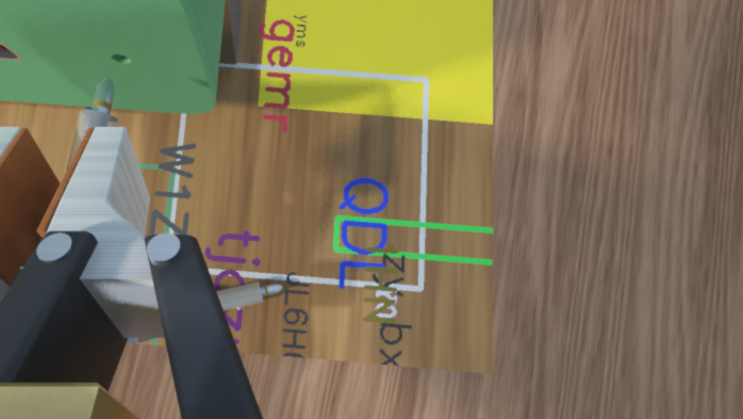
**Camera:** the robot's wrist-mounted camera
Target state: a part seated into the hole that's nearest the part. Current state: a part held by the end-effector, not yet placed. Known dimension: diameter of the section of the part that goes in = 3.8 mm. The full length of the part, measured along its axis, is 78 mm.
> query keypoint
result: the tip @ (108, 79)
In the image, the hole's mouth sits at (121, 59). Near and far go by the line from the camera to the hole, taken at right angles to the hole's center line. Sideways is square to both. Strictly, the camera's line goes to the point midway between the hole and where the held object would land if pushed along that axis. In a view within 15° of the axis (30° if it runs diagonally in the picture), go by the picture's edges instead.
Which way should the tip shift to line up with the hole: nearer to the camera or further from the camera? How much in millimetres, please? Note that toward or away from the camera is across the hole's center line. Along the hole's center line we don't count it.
3.5 mm further
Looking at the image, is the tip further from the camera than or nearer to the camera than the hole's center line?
Nearer
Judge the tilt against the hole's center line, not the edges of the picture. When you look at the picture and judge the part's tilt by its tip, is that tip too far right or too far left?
The tip is too far right.
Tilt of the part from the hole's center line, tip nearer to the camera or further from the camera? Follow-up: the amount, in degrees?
2 degrees nearer
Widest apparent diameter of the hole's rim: 20 px
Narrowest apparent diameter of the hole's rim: 7 px
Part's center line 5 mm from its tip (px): (103, 100)
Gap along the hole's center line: 7.1 mm
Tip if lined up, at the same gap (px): (117, 87)
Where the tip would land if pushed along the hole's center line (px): (112, 50)
